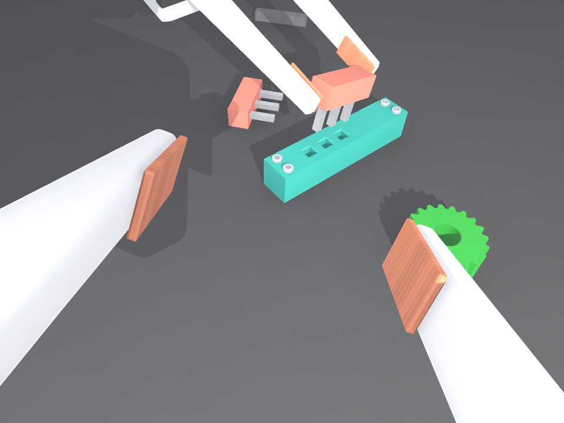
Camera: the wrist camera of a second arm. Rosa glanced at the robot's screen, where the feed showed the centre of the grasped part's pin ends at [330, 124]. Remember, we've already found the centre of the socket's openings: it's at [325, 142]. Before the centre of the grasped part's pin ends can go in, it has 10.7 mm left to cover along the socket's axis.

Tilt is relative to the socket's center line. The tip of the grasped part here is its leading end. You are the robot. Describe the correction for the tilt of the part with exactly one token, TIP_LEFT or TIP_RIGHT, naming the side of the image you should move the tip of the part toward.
TIP_RIGHT
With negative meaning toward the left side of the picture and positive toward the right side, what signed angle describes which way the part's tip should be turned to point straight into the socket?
+9°
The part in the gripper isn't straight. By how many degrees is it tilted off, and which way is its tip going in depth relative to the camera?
10°, tip toward the camera
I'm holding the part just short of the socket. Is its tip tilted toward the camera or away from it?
Toward the camera.
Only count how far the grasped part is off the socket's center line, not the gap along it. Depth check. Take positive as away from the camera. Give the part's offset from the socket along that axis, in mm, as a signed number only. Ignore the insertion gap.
+2.7
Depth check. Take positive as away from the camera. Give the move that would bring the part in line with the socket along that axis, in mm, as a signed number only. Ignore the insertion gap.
-2.7
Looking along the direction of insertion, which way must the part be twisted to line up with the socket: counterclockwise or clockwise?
clockwise
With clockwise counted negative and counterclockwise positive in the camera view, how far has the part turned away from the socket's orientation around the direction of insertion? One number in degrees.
+5°
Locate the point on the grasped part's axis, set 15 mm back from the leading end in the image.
[338, 99]
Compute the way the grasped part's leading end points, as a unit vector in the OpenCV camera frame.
[-0.20, 0.75, 0.63]
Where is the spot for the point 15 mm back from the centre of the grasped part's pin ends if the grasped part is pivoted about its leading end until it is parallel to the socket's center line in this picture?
[333, 101]
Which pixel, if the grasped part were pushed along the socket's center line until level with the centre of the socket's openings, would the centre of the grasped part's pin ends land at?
[328, 139]
